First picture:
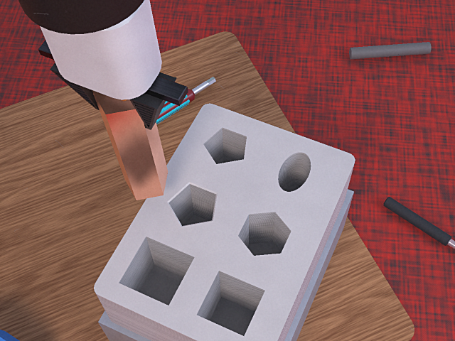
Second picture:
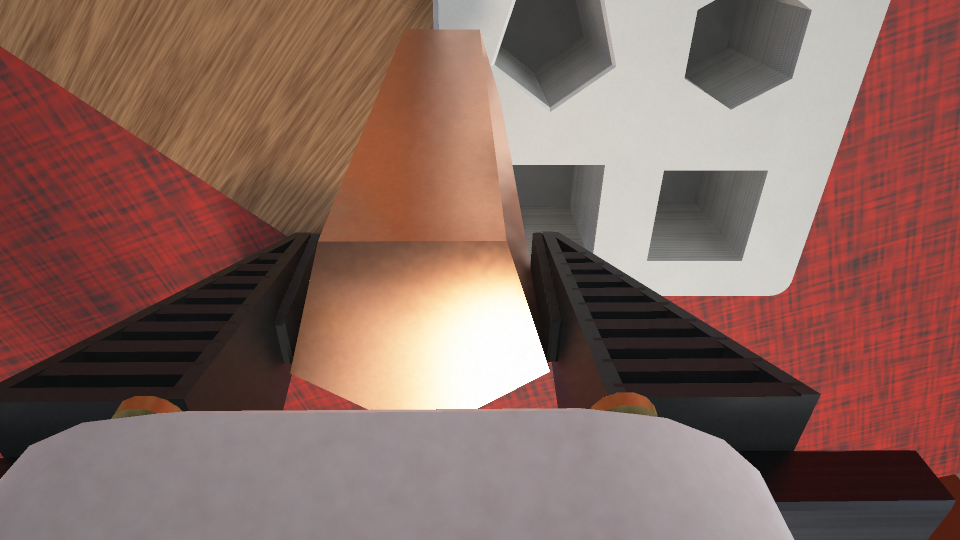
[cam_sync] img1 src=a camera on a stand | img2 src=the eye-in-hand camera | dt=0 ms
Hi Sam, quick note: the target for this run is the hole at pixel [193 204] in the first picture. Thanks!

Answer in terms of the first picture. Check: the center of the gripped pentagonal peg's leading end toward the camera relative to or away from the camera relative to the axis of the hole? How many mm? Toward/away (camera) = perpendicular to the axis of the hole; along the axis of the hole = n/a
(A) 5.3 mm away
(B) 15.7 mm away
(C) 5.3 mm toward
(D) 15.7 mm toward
B
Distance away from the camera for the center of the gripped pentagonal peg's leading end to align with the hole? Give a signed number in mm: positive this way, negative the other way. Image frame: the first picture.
-15.7
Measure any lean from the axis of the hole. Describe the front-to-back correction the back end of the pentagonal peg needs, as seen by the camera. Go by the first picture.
Leaning away from the camera
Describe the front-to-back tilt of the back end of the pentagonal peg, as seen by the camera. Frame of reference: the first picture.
Leaning toward the camera
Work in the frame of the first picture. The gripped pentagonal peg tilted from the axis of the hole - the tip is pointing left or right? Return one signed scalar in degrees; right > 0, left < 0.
1
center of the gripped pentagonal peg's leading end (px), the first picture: [147, 181]
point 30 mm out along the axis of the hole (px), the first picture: [190, 184]
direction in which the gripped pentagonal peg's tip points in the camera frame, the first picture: [0.04, 0.49, 0.87]
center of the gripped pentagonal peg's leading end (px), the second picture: [443, 81]
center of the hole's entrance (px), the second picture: [555, 44]
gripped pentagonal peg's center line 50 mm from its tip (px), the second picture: [436, 148]
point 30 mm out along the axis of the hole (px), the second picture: [570, 66]
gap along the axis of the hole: 20.7 mm
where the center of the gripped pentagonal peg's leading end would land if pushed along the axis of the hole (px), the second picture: [445, 65]
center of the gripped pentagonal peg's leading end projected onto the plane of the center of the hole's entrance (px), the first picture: [150, 195]
